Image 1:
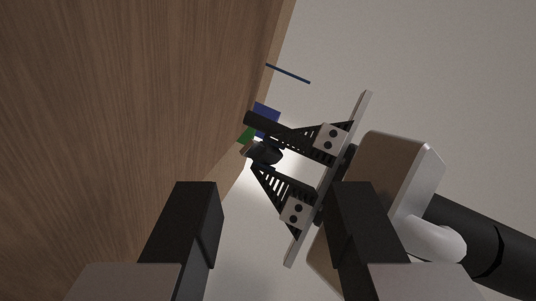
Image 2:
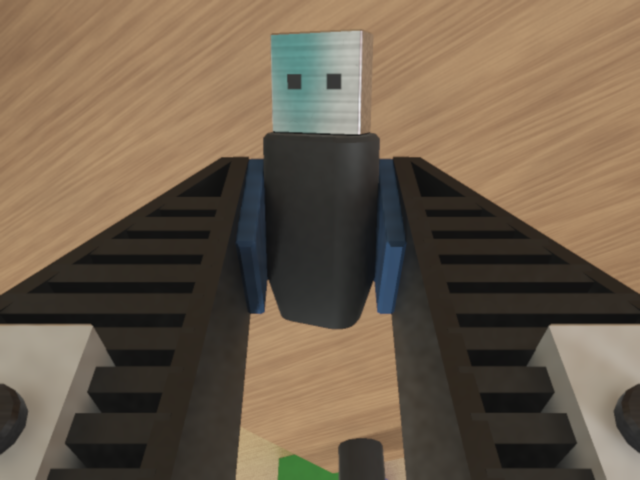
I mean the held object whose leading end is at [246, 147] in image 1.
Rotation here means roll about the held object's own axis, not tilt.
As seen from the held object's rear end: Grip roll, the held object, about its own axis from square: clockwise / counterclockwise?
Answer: counterclockwise
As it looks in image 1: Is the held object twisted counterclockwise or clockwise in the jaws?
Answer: clockwise
